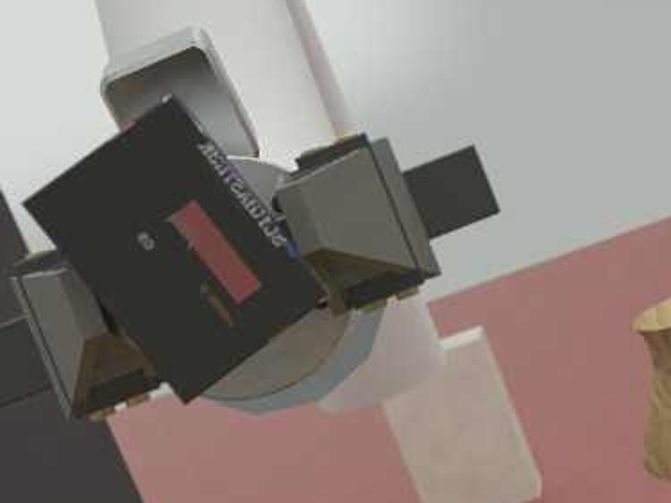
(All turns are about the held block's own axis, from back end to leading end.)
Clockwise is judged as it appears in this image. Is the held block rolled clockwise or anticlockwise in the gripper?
Anticlockwise

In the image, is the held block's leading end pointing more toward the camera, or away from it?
Toward

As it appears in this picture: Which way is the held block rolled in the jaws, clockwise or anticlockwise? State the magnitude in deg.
16 deg anticlockwise
